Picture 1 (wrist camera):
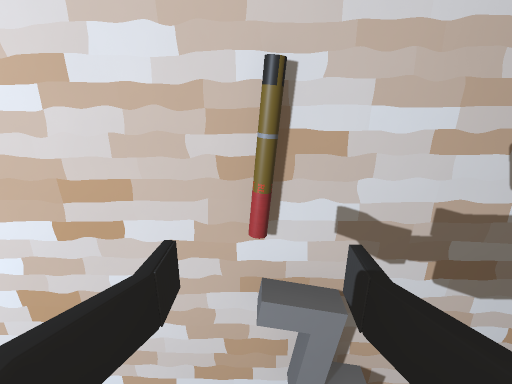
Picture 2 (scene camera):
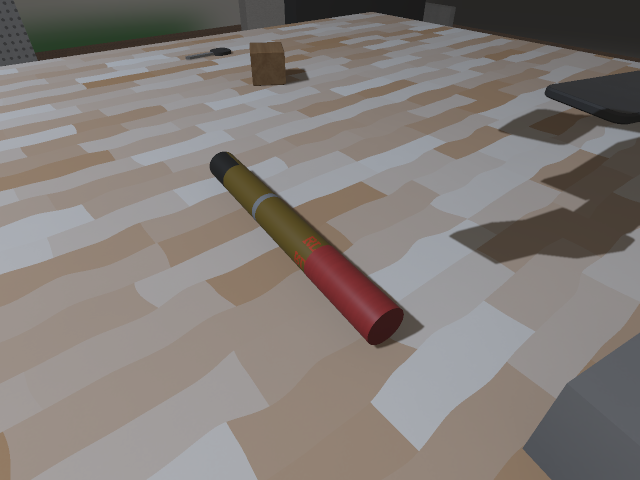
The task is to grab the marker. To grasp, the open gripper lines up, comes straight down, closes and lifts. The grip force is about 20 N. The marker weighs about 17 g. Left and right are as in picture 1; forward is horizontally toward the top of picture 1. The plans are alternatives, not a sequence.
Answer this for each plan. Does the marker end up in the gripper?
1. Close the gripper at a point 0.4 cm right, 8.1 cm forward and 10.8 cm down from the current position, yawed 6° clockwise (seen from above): No.
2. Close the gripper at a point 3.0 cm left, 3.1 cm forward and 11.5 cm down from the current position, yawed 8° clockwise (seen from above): No.
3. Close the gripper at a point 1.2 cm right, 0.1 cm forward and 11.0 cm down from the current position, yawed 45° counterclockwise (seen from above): No.
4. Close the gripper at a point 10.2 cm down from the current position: No.
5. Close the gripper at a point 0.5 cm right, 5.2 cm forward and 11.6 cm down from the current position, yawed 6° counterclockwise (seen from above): Yes.
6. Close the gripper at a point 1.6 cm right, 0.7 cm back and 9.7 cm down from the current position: No.
